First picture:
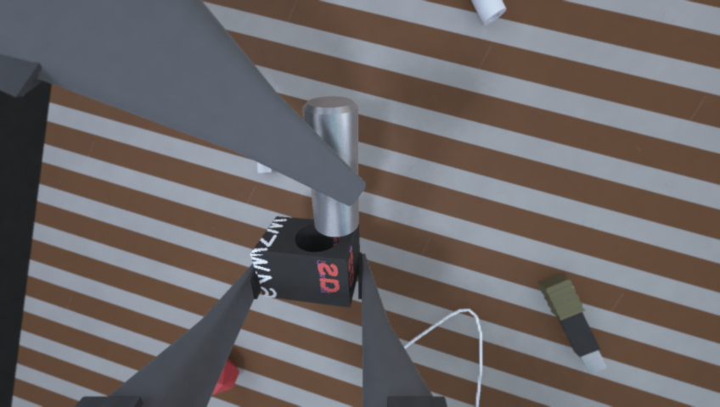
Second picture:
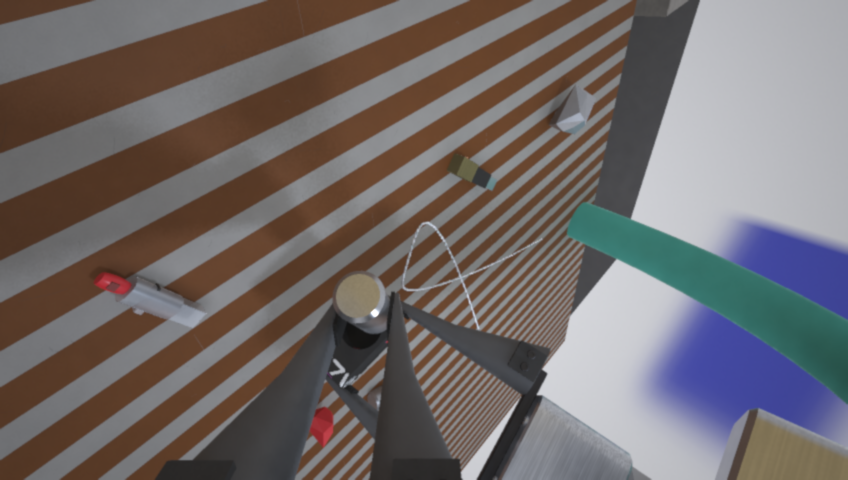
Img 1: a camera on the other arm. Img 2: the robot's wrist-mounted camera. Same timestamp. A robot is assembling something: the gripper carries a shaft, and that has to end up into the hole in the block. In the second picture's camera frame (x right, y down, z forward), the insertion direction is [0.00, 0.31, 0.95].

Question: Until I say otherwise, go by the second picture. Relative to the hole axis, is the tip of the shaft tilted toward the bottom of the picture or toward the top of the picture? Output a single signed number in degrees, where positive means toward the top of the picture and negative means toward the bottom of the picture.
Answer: -1
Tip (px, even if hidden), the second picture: [375, 314]
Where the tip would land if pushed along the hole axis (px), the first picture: [338, 240]
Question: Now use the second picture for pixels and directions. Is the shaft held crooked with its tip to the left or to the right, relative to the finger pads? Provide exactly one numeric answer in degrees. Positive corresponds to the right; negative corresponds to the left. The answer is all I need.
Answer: -1
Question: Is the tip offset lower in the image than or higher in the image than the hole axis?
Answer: Higher
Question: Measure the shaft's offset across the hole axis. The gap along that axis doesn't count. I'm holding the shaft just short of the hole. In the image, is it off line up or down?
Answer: up
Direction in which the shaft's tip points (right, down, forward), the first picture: [0.00, 0.84, 0.54]
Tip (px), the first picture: [336, 225]
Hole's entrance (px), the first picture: [318, 236]
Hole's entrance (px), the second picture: [361, 327]
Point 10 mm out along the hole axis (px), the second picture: [358, 326]
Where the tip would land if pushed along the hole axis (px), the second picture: [377, 316]
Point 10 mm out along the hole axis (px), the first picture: [316, 221]
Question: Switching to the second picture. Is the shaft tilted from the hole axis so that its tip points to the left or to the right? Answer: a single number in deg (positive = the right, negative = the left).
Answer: -1
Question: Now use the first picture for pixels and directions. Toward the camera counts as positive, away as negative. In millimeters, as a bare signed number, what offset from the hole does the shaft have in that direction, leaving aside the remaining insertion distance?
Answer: 6
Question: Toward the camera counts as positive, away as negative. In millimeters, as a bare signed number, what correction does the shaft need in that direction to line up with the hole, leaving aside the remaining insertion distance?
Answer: -6
